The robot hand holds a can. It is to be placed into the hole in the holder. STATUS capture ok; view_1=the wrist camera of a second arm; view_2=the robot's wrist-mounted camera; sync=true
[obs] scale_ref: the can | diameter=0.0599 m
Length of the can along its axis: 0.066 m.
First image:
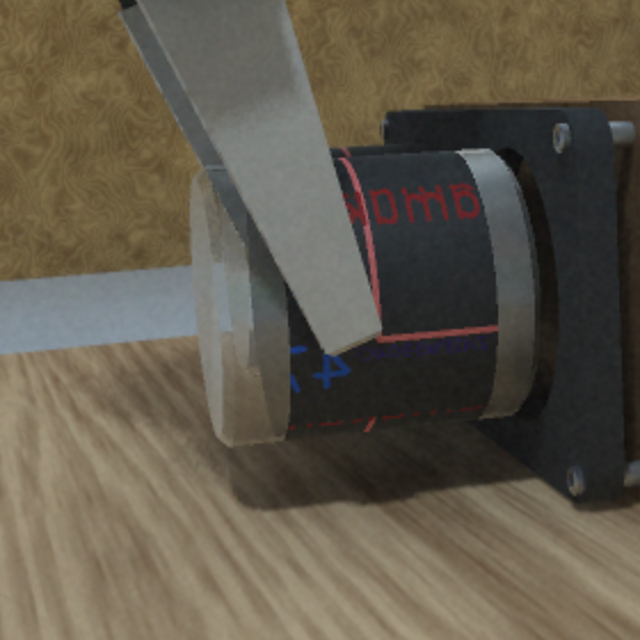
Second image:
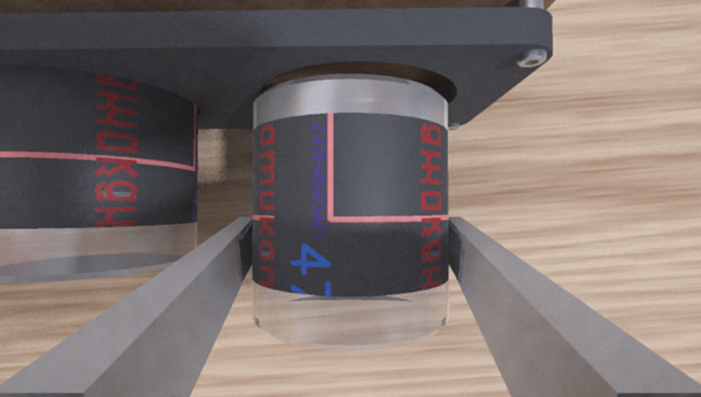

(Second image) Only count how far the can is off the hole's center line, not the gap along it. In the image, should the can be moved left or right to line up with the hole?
Right
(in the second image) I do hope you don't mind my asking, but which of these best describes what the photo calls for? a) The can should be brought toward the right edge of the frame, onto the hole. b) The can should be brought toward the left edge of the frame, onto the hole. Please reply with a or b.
a
